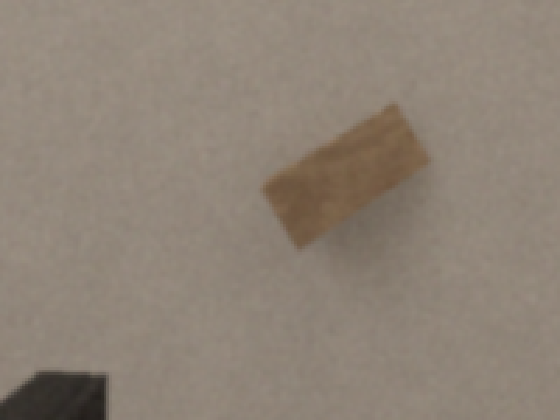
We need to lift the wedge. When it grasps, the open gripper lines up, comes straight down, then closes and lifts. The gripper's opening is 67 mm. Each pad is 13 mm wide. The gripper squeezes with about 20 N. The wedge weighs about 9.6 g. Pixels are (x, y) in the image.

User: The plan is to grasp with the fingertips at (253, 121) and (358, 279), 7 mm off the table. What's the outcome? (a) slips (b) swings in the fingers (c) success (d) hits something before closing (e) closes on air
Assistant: c
